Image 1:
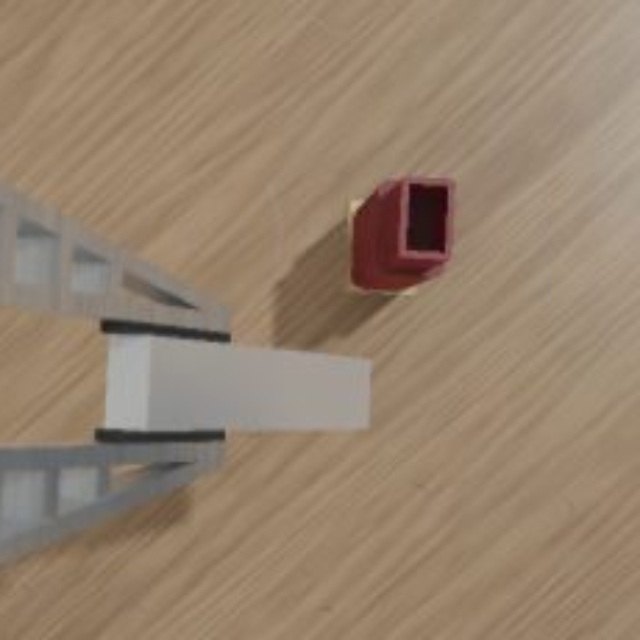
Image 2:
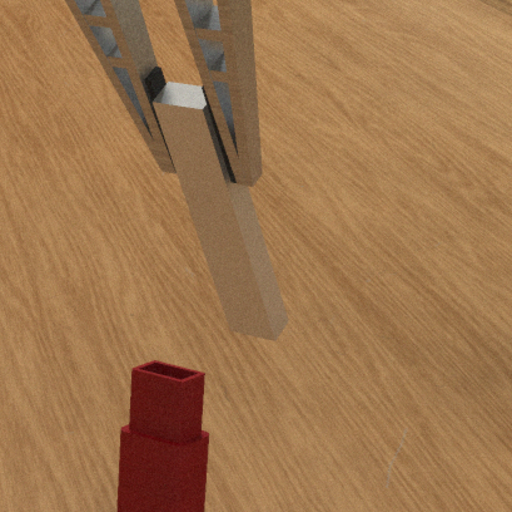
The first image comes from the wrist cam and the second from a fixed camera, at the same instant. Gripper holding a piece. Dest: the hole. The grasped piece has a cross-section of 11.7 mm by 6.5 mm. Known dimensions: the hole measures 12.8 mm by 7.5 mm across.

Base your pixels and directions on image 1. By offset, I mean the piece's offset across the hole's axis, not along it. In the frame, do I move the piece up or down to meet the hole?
up
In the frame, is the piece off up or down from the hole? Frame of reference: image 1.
down
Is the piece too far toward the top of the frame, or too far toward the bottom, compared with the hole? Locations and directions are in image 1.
Too far toward the bottom
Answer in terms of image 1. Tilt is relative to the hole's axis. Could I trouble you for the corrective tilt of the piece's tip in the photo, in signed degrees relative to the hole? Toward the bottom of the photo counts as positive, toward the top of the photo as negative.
-2°
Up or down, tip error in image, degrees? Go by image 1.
Down 2°
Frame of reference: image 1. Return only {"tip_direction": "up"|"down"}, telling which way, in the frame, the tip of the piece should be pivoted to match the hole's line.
{"tip_direction": "up"}
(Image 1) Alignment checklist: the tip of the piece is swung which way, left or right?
right
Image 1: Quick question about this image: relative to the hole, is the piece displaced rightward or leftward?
It's displaced leftward.
